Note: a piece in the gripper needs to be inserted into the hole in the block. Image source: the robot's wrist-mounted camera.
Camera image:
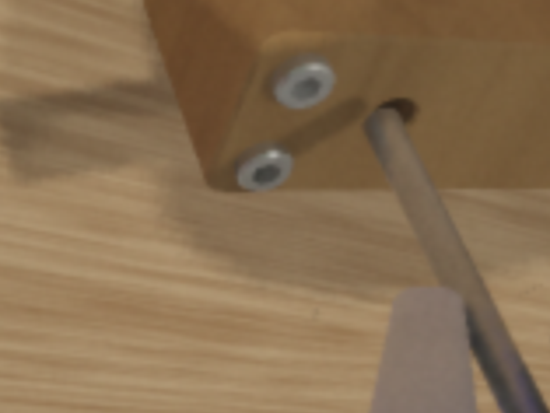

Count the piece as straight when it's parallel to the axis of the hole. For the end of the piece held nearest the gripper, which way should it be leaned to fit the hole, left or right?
left

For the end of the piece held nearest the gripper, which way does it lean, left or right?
right

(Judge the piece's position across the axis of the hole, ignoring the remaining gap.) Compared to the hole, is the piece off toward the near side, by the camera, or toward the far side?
Toward the near side, 4.6 mm.

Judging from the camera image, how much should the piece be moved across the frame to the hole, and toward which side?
1.4 mm toward the right

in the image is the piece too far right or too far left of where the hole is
too far left

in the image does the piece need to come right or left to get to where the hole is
right
